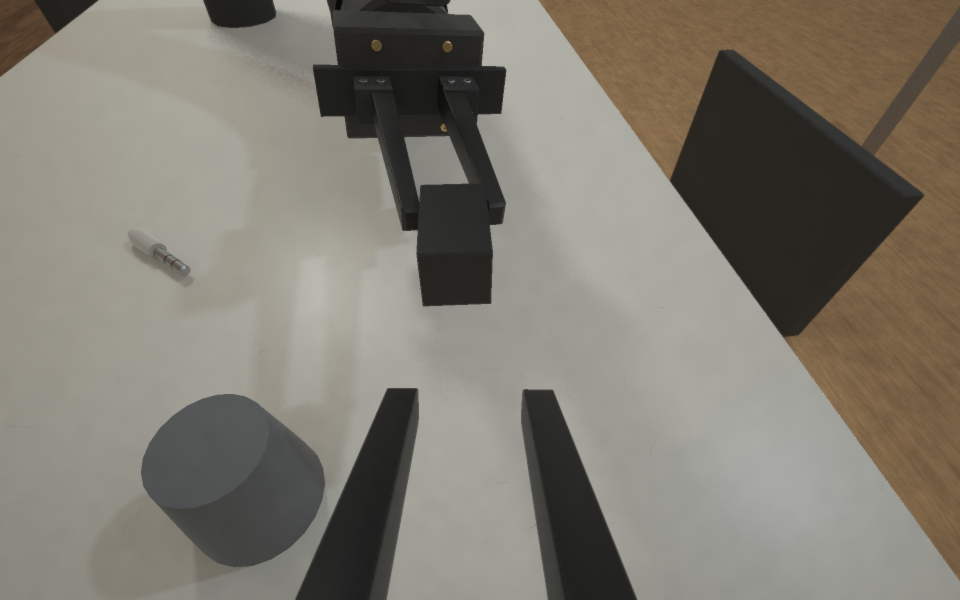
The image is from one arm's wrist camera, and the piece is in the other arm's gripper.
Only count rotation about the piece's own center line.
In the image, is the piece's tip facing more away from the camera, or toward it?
Toward

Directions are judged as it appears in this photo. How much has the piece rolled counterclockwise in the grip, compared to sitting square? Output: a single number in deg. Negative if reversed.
5

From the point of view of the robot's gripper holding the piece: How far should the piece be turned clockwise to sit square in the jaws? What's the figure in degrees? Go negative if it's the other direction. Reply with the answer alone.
-5

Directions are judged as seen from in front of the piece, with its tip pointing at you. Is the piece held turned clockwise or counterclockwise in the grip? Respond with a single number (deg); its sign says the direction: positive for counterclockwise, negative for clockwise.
5
